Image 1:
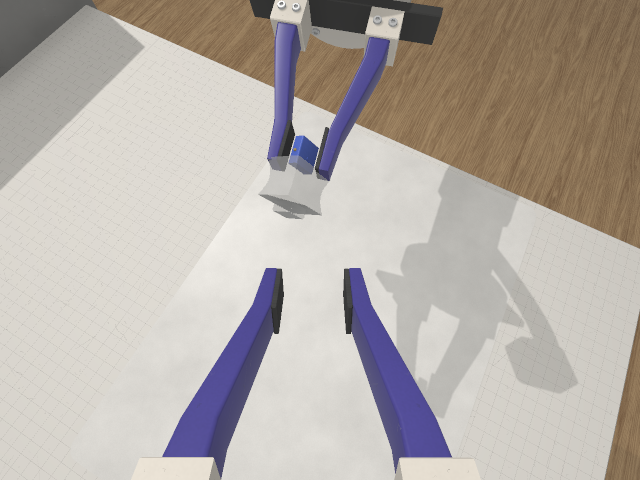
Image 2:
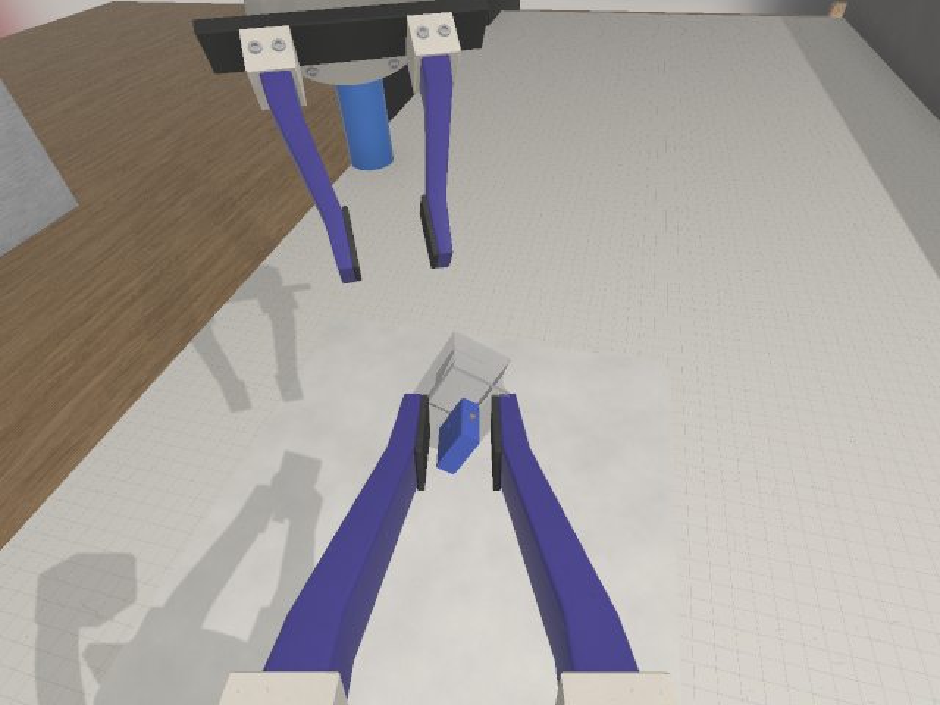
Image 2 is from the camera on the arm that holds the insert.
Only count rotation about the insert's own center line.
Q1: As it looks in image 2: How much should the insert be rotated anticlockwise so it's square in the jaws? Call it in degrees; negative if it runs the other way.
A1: 31
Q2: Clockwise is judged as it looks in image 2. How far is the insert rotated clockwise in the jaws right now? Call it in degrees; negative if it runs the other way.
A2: 31
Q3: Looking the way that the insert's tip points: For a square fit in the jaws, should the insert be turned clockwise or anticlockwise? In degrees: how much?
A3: anticlockwise, 31 degrees
